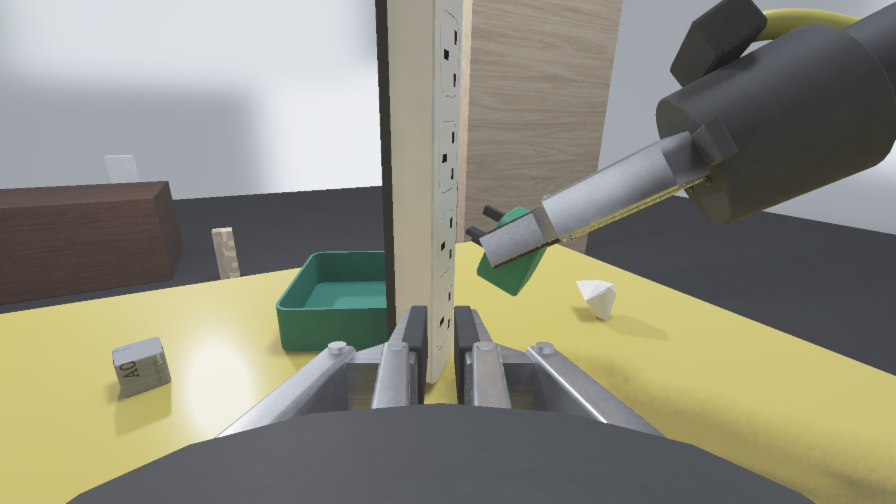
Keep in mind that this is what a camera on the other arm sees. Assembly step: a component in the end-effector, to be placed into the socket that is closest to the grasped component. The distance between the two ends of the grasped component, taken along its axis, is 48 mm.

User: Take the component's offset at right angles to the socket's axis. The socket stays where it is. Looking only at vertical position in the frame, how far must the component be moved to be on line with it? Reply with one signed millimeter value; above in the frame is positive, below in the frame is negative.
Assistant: -13 mm
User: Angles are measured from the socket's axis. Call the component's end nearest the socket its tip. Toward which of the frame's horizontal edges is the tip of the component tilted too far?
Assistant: Toward the top edge
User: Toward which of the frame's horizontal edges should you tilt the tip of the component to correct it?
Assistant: Toward the bottom edge
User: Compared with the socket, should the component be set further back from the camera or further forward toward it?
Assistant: Further forward
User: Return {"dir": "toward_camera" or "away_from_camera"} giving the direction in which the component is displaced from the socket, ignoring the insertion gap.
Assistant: {"dir": "away_from_camera"}
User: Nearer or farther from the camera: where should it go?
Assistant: nearer
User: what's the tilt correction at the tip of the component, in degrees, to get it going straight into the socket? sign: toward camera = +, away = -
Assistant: +4°
